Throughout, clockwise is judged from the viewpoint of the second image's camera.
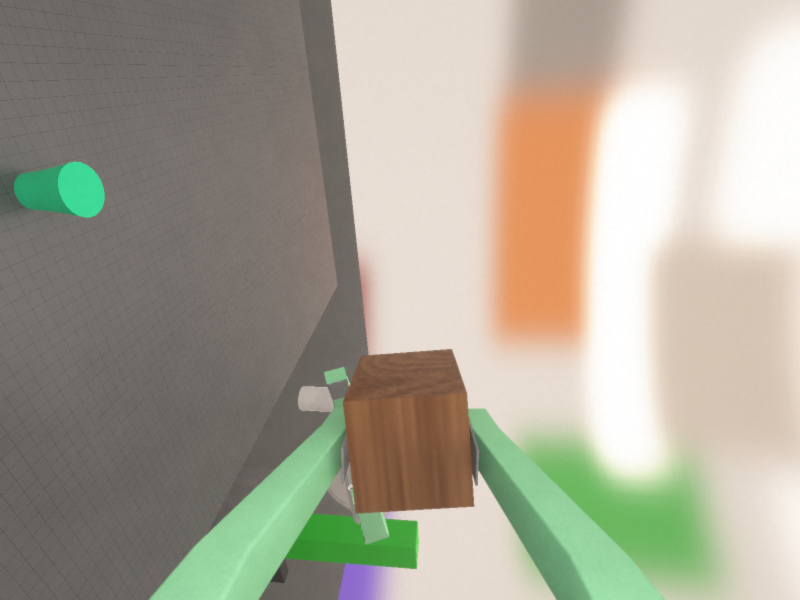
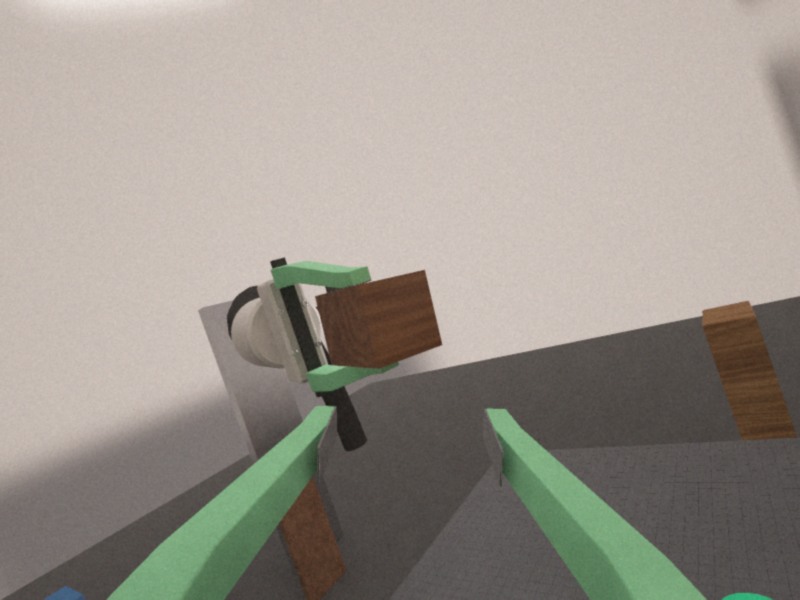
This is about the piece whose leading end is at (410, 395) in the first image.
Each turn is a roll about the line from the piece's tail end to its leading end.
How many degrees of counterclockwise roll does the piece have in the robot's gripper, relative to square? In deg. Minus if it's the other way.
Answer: -5.1
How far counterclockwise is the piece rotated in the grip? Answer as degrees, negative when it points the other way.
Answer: -5.1
